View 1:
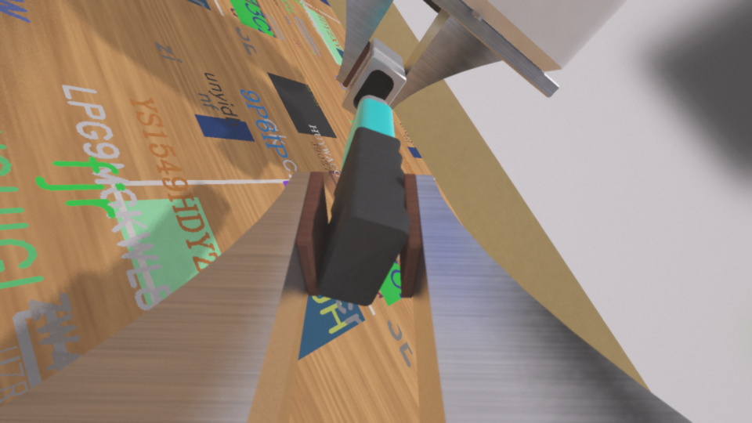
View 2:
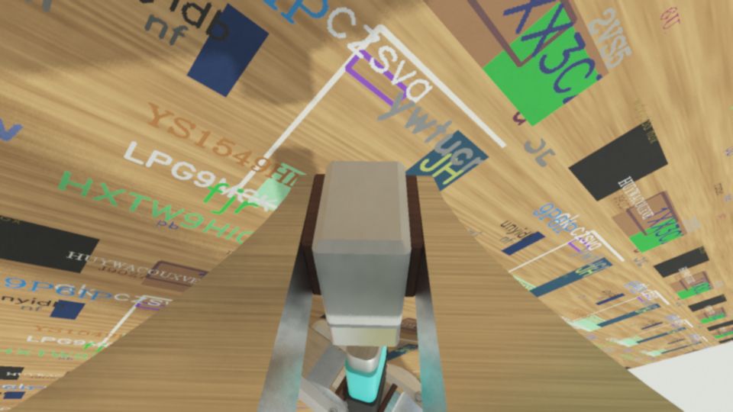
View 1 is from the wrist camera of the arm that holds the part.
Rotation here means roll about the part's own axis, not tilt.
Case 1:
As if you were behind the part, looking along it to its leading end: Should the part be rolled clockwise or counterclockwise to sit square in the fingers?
counterclockwise

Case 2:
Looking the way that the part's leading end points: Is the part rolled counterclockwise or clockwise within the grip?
clockwise

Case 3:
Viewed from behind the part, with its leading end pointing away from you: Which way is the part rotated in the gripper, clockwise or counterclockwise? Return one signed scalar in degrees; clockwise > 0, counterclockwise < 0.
19
